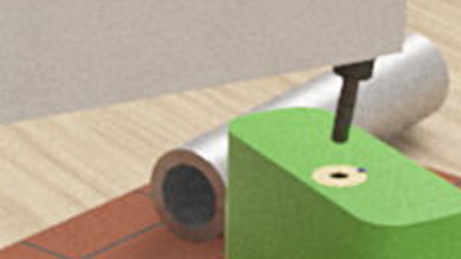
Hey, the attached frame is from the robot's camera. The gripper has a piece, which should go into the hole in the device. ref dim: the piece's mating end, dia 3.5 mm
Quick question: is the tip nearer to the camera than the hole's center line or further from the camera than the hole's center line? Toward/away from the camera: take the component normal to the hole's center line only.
Nearer
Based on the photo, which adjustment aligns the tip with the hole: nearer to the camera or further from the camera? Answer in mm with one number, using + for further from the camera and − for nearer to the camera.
4
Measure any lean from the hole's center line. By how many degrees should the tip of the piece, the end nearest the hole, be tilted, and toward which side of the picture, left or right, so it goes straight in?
8° to the right
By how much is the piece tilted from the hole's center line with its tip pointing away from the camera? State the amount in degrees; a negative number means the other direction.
6
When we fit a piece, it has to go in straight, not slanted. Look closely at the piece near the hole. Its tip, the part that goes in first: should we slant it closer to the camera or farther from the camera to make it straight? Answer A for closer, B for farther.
A
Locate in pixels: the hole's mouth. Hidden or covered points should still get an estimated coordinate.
(339, 176)
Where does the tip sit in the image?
(338, 141)
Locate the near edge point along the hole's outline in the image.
(339, 180)
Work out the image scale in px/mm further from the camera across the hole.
2.0
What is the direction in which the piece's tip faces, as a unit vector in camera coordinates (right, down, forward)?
[-0.08, 0.78, 0.62]
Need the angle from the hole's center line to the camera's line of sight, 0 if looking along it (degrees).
68°
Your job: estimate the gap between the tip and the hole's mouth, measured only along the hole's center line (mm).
8 mm
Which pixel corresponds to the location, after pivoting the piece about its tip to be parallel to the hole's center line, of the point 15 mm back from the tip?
(342, 63)
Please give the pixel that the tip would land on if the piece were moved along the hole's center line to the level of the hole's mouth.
(336, 184)
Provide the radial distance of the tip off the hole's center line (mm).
4 mm
